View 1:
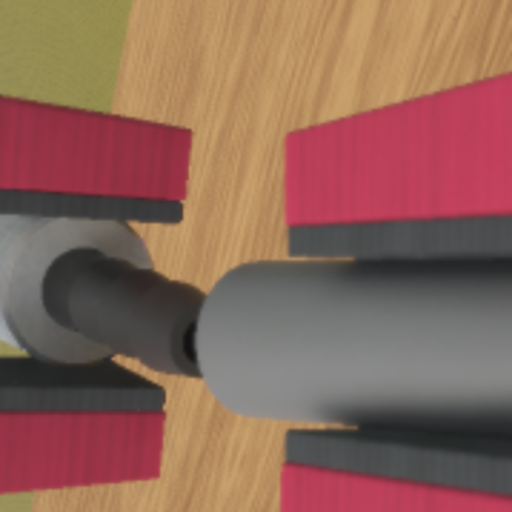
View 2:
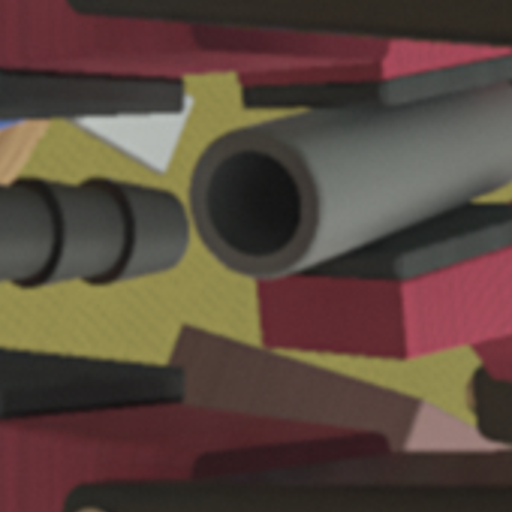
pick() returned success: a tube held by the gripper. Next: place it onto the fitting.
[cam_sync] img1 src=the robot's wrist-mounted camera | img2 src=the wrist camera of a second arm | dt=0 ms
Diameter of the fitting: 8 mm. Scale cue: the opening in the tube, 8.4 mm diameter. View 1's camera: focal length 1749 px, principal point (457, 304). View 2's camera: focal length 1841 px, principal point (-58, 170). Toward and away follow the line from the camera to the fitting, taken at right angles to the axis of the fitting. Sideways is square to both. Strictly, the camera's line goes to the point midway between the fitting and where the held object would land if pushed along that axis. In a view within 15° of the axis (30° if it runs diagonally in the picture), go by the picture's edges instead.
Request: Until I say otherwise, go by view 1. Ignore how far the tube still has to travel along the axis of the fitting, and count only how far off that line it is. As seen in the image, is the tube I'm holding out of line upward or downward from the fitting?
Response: upward
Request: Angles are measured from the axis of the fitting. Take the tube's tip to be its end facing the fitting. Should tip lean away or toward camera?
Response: away
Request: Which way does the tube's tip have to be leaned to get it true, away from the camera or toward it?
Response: Away
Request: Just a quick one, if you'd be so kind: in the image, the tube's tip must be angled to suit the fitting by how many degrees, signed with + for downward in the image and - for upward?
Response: -13°
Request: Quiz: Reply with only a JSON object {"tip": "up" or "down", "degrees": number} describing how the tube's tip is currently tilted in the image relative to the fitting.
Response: {"tip": "down", "degrees": 13}
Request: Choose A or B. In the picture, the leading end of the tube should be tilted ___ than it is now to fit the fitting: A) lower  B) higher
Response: B
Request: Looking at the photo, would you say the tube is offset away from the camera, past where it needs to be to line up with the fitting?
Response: No
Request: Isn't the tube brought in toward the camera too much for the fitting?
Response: Yes
